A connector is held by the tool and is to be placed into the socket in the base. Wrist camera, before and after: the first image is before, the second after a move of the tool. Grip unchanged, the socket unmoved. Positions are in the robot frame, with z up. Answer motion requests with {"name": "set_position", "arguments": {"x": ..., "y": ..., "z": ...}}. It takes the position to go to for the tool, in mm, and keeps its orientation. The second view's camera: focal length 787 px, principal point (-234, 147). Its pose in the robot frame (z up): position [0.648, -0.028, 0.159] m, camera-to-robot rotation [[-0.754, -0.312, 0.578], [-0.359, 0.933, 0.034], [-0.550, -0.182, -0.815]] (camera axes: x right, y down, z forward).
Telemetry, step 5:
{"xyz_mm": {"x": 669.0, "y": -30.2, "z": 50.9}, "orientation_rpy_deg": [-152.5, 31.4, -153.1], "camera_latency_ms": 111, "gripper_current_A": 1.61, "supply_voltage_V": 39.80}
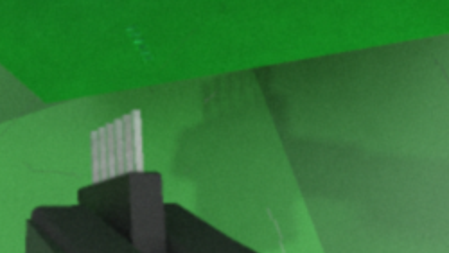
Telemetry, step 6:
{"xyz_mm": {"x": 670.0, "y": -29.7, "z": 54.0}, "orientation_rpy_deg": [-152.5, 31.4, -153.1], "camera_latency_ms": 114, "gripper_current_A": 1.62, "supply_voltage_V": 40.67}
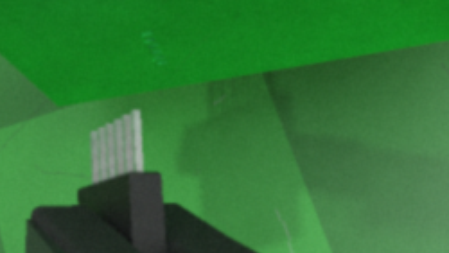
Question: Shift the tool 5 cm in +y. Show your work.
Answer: Now at {"x": 670.0, "y": -29.7, "z": 54.0}
Move by {"x": 0.0, "y": 50.0, "z": 0.0}
x: 670.0 + 0.0 = 670.0
y: -29.7 + 50.0 = 20.3
z: 54.0 + 0.0 = 54.0
Answer: {"name": "set_position", "arguments": {"x": 670.0, "y": 20.3, "z": 54.0}}
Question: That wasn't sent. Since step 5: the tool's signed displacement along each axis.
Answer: {"x": 1.0, "y": 0.5, "z": 3.1}
